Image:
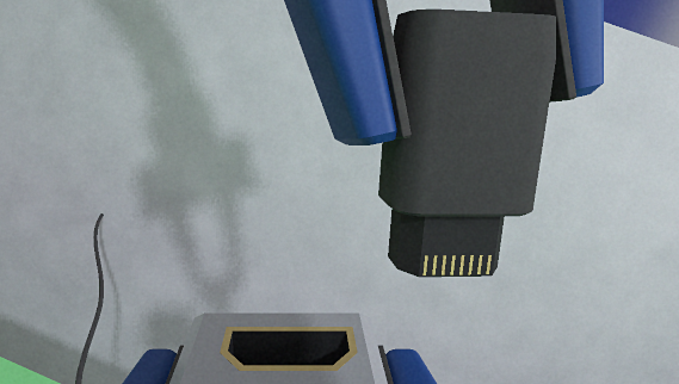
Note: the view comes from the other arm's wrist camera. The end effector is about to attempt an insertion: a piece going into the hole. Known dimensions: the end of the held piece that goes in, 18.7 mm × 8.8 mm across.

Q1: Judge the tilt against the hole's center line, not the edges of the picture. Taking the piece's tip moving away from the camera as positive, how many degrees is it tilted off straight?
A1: -2.7°
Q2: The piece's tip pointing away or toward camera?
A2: toward
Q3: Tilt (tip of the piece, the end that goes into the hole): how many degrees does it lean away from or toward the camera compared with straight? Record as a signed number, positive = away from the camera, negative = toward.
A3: -2.7°
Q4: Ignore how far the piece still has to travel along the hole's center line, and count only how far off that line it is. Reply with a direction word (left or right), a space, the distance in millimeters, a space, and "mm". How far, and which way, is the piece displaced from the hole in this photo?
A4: right 25.4 mm
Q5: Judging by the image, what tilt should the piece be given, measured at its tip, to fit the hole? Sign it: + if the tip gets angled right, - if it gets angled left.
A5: 1.7°
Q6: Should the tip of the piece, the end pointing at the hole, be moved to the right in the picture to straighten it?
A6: Yes
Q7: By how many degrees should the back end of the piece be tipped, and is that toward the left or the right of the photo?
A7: 1.7°, toward the left.
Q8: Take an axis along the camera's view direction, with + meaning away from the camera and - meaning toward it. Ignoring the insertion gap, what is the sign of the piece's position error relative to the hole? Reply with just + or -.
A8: +
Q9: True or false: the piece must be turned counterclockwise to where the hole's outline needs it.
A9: False
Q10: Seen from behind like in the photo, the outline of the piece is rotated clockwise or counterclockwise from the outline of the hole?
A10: counterclockwise
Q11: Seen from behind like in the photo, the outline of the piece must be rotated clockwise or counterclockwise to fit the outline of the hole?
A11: clockwise
